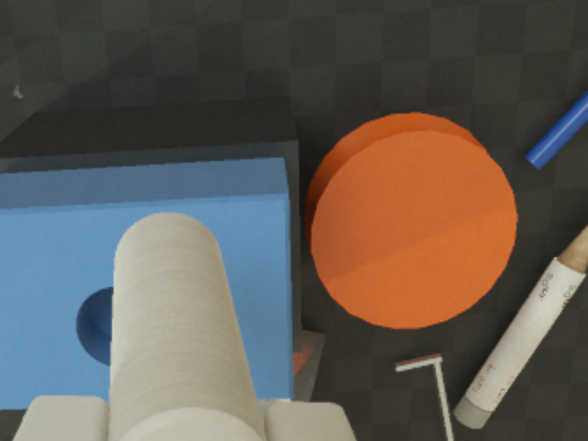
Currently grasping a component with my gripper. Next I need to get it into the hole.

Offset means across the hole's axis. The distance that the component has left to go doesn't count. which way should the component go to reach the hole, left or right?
left

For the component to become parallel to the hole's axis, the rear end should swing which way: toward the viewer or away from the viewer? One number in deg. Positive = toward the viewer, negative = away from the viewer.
1

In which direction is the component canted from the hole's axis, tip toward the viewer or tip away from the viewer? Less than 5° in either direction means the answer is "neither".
neither

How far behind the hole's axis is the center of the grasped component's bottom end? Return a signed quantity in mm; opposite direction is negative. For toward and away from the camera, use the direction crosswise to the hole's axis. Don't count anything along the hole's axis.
-32.4

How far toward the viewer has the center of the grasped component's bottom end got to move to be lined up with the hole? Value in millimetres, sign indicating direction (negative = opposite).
-32.4

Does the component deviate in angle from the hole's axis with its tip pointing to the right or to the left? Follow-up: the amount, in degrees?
Left, 7°

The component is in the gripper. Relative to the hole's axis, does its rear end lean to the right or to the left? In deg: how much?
Right, 7°
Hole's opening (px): [119, 328]
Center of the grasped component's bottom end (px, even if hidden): [168, 262]
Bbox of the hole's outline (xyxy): [75, 286, 163, 367]
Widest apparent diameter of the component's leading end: 94 px
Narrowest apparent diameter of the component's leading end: 88 px
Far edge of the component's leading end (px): [155, 303]
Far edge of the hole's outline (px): [108, 365]
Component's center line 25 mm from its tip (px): [174, 323]
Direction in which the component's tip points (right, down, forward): [-0.07, -0.52, 0.85]
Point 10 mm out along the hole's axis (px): [113, 345]
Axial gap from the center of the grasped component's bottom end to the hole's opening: 39.8 mm
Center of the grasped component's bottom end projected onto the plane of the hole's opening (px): [182, 201]
